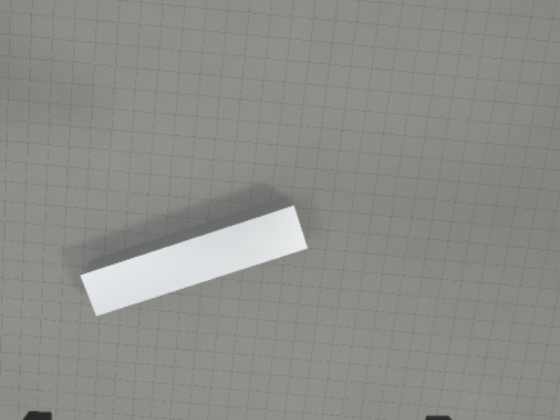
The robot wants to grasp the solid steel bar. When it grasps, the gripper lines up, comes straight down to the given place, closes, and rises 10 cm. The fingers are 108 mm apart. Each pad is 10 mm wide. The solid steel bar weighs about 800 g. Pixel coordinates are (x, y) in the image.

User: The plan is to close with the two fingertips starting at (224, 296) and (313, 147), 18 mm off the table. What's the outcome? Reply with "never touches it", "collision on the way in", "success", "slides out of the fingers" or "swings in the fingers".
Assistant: swings in the fingers
